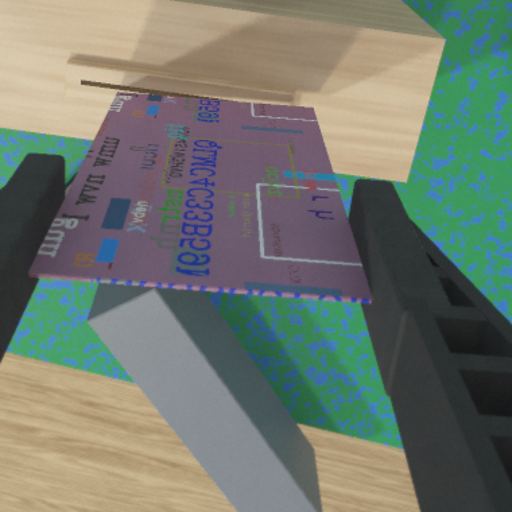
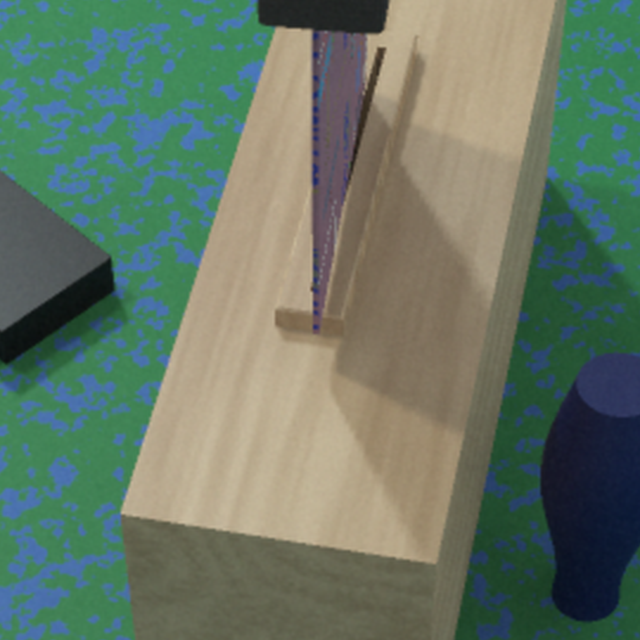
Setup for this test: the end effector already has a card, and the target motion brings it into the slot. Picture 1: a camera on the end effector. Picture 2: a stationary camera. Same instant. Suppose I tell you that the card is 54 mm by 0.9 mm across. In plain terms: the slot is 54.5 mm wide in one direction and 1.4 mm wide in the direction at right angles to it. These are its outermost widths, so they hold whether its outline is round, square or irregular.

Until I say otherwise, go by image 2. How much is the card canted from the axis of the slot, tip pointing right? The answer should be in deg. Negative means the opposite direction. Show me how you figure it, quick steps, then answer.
Tip at (340, 202)
20 mm back along its center line: (341, 99)
If it were straight, that would be at (341, 99)
The difference has a component of 0.0 px right
At about 7.05 px/mm, that's 0.0 / 7.05 = 0.0 mm
Its tail end leans asin(0.0 / 20) = 0° that way
So: 0
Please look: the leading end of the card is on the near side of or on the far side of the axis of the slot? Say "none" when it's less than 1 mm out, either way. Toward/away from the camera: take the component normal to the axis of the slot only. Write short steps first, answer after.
Image 2: tip at (340, 202), slot at (349, 163)
Image 1: tip at (215, 100), slot at (178, 95)
Let g be the gap along the axis, d the offset away from image 2's camera, and s the offset to the right in image 2
s ≈ -1.3 mm
In image 2 it looks -5.7 mm out along the axis: 0.73 g + 0.68 d = -5.7
In image 1 it looks 10.2 mm across the axis (right is positive): -0.96 d - 0.28 s = 10.2
Solving: g = 1.7 mm, d = -10.2 mm
So: near side
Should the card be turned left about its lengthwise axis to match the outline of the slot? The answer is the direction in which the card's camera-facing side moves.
yes
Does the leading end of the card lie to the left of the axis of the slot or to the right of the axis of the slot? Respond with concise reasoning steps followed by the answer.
Tip at (340, 202), slot at (349, 163)
Gap along the axis ≈ 1.8 mm
Pushed straight in, it lands at (340, 211)
Its miss has a component of 8.7 px left
Scale that way ≈ 6.62 px/mm
Offset = 8.7 / 6.62 = 1.3 mm
So: left
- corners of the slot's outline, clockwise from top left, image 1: (84, 80), (272, 106), (271, 110), (83, 85)
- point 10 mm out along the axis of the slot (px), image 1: (175, 108)
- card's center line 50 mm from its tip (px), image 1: (208, 183)
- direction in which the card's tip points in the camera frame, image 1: [0.02, -0.38, 0.93]
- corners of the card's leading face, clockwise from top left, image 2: (359, 87), (365, 88), (320, 328), (314, 328)
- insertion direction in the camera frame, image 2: [0.03, 0.59, 0.81]
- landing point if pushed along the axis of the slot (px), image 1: (215, 98)
